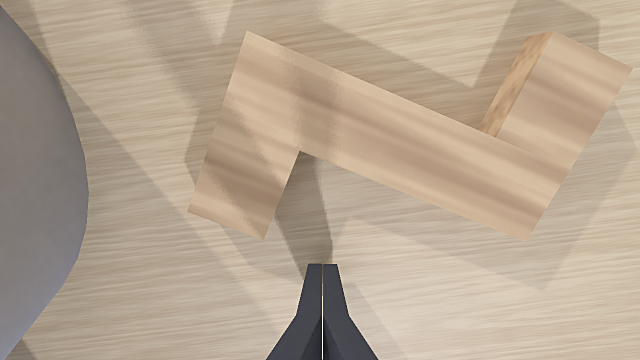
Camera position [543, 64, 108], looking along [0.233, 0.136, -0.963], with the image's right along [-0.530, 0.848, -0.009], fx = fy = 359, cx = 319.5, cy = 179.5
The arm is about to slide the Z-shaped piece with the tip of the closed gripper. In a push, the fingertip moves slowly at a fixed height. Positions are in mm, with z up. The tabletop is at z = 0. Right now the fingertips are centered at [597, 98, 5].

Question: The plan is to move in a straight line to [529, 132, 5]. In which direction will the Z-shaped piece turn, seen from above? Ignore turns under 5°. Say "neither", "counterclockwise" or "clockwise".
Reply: counterclockwise
